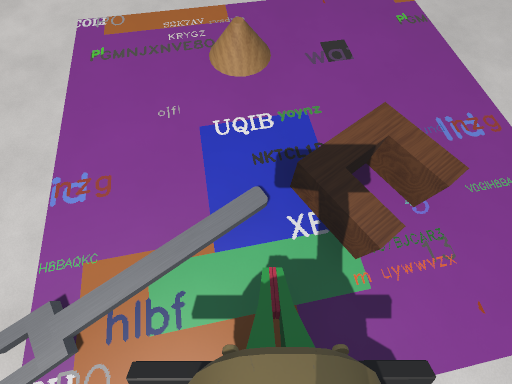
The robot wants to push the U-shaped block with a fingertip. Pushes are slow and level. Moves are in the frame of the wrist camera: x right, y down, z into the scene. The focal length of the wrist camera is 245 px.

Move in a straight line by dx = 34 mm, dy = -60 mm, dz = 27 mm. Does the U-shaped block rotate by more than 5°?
Yes
